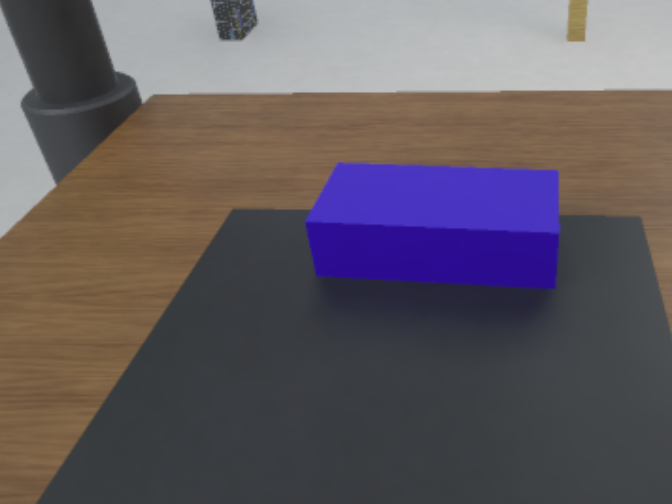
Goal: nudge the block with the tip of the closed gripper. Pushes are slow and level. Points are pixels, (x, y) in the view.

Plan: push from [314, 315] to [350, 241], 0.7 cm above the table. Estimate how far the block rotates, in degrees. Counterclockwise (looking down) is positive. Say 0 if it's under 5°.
-19
